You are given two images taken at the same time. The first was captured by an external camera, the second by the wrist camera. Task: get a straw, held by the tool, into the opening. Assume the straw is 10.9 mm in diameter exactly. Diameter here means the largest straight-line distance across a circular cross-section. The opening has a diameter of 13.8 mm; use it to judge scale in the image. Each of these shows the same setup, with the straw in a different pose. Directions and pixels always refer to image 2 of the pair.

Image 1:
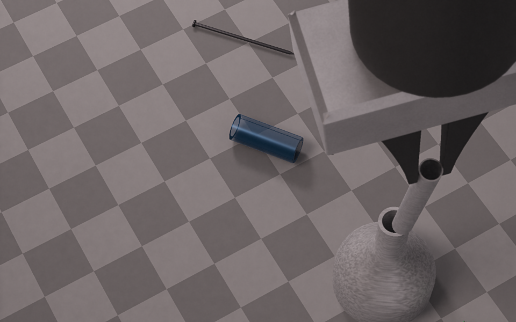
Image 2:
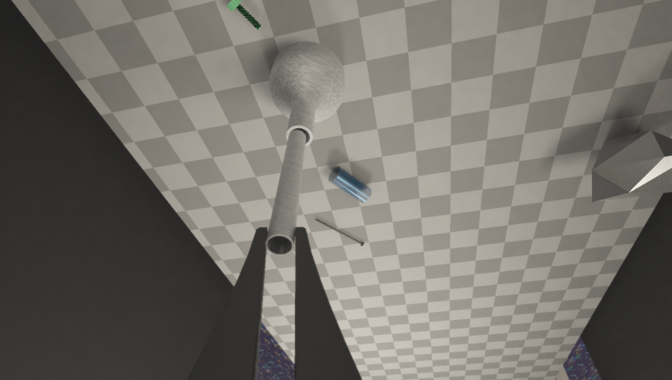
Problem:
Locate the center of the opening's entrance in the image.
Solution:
[299, 136]

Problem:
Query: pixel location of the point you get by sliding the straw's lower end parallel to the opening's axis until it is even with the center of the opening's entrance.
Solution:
[299, 125]

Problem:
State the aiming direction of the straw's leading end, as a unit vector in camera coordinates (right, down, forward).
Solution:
[-0.02, -0.54, 0.84]

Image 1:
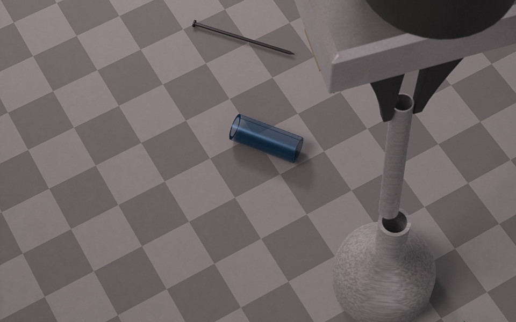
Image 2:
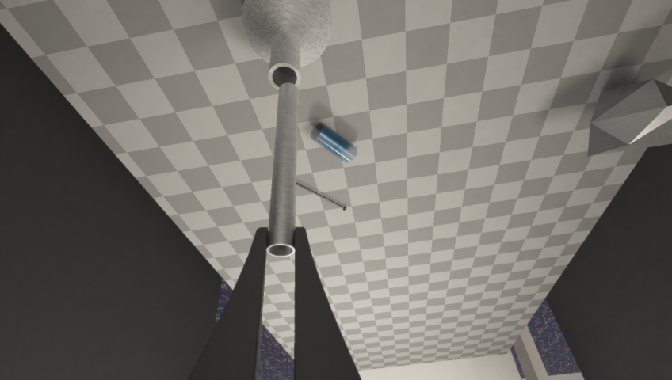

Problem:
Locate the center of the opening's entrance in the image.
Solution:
[284, 77]

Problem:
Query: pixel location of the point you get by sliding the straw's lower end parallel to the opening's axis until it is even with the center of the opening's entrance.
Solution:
[288, 85]

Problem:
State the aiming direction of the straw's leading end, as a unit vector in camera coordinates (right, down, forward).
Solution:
[-0.05, -0.80, 0.60]

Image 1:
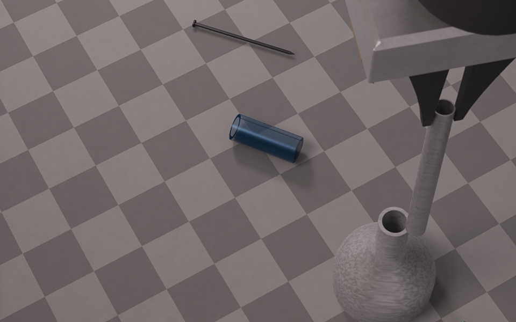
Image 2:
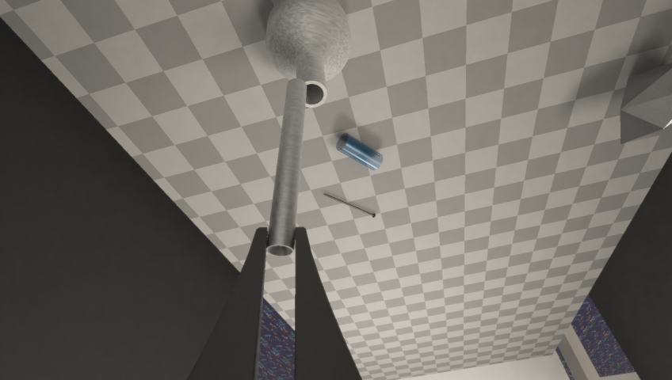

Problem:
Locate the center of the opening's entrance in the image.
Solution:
[311, 94]

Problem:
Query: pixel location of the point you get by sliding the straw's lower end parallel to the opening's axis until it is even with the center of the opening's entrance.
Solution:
[296, 80]

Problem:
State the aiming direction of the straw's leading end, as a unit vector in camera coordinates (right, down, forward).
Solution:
[0.00, -0.82, 0.57]
